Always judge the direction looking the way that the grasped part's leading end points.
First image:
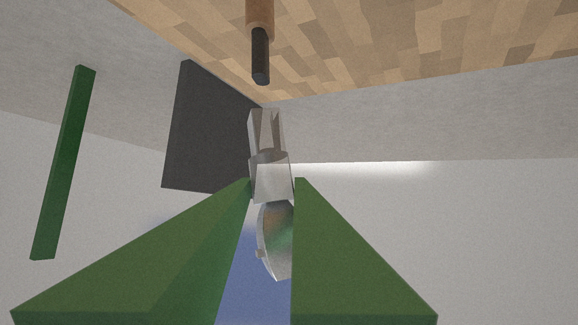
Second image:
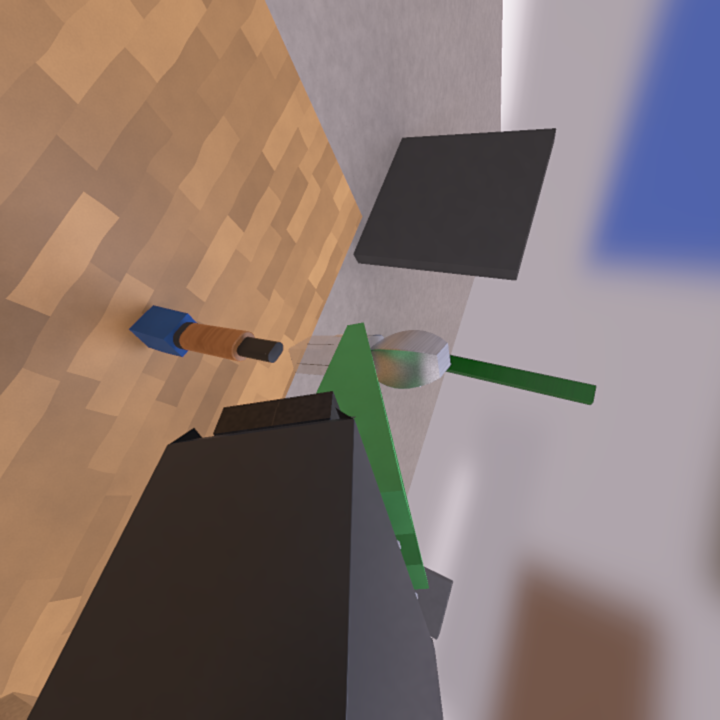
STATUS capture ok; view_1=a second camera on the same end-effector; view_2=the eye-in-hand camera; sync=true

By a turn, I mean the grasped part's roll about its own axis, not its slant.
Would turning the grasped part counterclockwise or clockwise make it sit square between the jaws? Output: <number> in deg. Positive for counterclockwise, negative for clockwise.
16.4
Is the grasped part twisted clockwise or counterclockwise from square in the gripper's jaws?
clockwise
